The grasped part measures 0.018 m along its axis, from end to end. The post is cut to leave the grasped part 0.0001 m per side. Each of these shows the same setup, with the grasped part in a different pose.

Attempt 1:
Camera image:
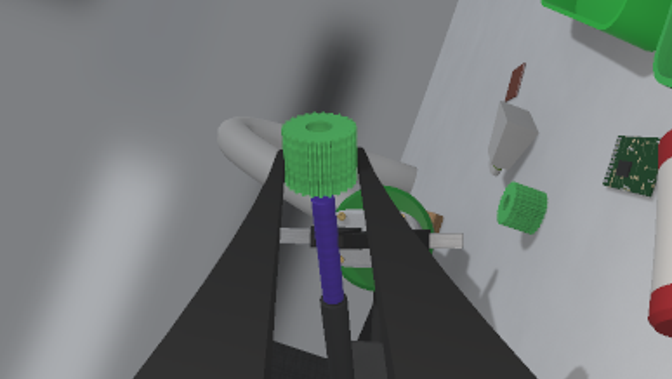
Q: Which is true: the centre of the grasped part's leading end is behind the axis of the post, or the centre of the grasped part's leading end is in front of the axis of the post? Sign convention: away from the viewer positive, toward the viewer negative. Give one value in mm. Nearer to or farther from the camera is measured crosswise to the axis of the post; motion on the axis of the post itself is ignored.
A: -8.3
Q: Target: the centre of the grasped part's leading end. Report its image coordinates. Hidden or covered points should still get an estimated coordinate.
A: (320, 179)
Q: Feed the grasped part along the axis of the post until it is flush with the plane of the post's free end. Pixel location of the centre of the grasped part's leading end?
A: (324, 210)

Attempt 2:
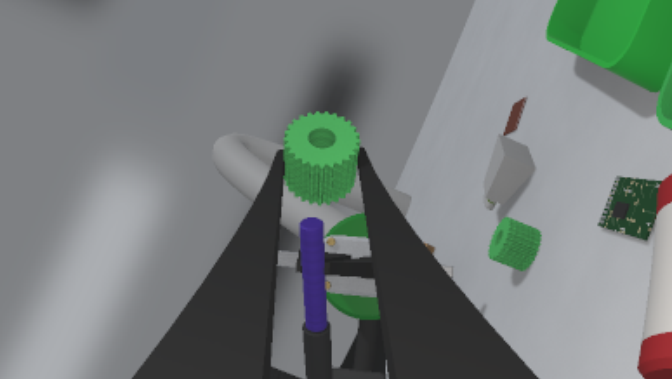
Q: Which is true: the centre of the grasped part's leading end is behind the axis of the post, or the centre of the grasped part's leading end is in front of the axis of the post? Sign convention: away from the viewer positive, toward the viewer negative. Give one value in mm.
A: 2.1
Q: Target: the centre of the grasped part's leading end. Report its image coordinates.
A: (319, 176)
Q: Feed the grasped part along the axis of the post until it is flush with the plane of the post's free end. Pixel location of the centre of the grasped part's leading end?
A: (321, 219)
